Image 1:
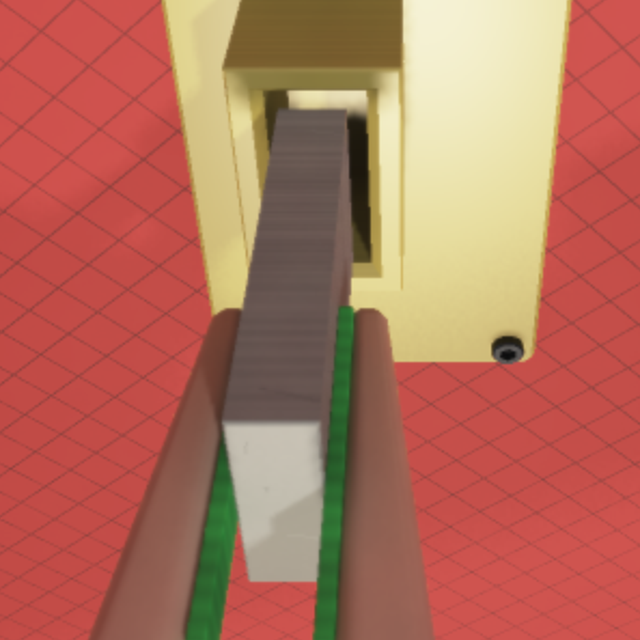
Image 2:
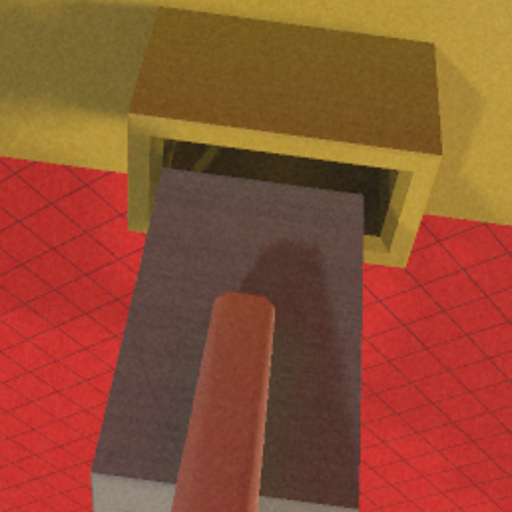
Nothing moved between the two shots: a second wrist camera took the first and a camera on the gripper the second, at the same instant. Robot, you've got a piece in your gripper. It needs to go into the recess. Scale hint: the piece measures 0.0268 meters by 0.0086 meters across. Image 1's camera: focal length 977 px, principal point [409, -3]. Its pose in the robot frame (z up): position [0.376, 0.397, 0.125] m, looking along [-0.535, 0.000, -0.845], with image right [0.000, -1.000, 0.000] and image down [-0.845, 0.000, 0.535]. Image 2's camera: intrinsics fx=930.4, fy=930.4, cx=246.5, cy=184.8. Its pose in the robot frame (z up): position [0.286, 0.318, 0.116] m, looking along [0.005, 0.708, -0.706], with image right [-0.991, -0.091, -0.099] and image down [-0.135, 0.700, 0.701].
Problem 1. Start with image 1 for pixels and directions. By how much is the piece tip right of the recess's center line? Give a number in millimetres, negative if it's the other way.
0
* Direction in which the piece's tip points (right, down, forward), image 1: [0.00, -0.53, 0.85]
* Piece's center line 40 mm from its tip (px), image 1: [285, 467]
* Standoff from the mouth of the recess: 1 mm
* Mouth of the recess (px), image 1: [319, 189]
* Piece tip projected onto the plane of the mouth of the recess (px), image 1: [318, 179]
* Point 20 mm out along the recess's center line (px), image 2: [261, 314]
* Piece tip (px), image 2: [260, 202]
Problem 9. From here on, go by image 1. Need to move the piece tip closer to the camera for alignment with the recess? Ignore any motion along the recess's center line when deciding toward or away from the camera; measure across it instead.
No
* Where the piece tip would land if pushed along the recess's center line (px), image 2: [261, 195]
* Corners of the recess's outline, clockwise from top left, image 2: [161, 146], [399, 178], [380, 245], [159, 214]
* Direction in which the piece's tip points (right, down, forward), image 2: [0.10, -0.70, 0.71]
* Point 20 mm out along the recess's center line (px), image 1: [306, 308]
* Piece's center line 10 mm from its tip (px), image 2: [253, 258]
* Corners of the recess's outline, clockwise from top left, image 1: [261, 98], [366, 98], [371, 270], [278, 270]
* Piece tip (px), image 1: [317, 185]
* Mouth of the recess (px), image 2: [274, 197]
